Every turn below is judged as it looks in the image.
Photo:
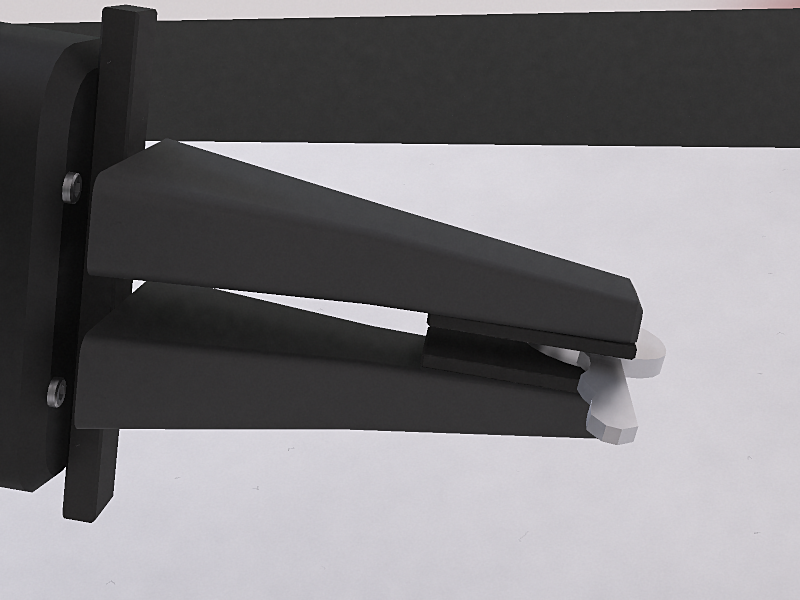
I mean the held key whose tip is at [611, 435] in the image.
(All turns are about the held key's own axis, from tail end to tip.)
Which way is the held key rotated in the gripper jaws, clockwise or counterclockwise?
Clockwise

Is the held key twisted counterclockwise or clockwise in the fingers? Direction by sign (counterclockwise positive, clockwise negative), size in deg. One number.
-5
